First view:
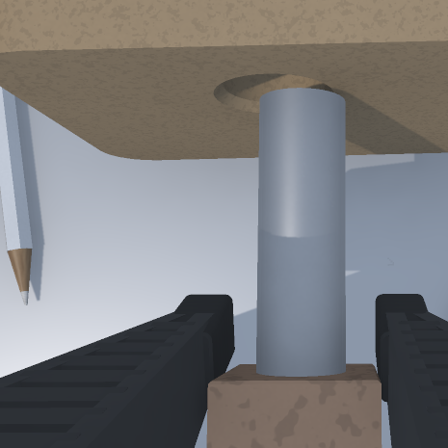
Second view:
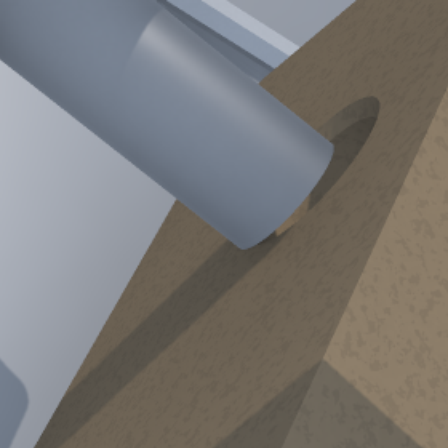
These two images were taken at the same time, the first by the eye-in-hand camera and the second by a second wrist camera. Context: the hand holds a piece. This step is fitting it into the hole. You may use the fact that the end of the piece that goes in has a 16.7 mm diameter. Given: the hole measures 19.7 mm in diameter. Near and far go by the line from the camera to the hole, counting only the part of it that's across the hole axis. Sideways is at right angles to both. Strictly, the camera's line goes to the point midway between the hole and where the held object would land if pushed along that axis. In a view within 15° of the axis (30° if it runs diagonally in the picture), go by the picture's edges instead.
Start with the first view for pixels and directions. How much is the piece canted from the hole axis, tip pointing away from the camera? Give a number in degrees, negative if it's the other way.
-1.1
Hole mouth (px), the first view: (274, 95)
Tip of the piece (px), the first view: (302, 101)
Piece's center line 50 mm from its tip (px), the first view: (301, 361)
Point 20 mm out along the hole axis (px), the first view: (275, 196)
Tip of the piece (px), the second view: (284, 196)
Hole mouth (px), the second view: (309, 171)
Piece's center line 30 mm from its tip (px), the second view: (99, 49)
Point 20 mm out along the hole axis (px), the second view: (188, 76)
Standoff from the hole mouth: 1 mm
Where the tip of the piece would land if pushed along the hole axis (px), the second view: (292, 202)
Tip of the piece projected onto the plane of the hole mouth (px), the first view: (302, 95)

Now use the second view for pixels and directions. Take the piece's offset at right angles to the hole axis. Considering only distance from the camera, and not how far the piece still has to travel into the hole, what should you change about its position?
Move it farther from the camera

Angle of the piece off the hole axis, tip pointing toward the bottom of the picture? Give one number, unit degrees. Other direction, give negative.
0.4
